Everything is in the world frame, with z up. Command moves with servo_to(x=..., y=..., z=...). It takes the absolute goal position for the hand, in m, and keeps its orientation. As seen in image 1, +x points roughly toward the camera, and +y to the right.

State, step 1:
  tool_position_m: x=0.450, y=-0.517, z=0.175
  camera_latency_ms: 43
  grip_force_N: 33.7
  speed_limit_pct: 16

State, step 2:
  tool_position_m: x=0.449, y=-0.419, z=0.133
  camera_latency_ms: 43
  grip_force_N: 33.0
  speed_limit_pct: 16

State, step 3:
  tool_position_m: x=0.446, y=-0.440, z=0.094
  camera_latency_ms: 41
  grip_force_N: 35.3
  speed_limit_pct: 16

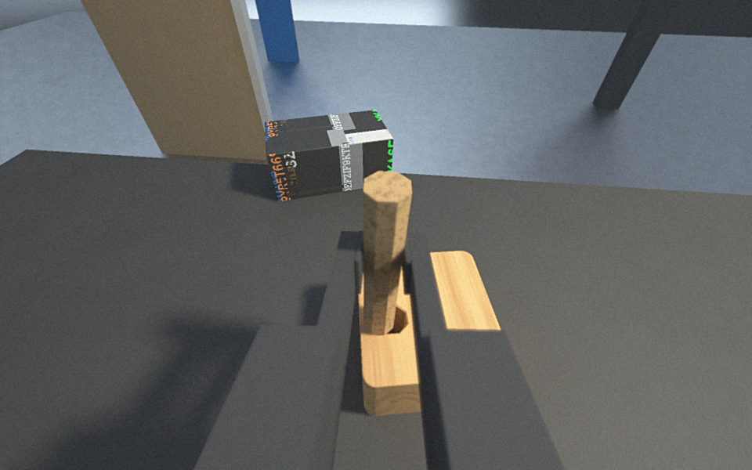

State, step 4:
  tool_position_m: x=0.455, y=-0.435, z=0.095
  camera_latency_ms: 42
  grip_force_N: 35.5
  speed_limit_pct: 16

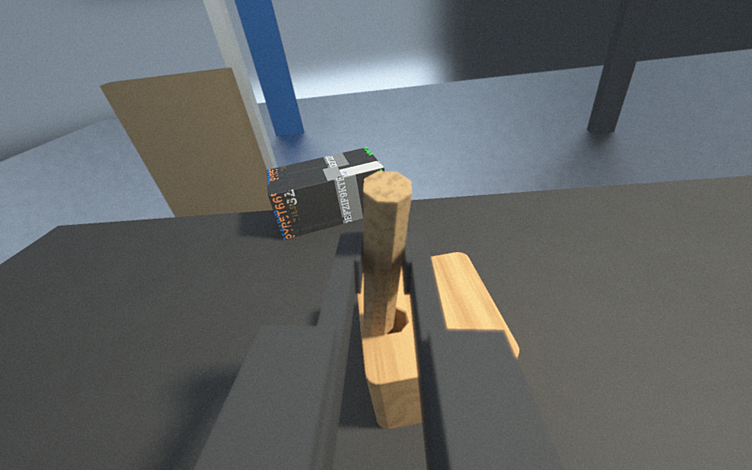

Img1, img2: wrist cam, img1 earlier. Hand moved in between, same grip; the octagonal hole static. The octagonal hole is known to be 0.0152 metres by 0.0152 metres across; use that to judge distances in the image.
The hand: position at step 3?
x=0.446, y=-0.440, z=0.094

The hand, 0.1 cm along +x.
servo_to(x=0.456, y=-0.435, z=0.095)

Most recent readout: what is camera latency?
42 ms
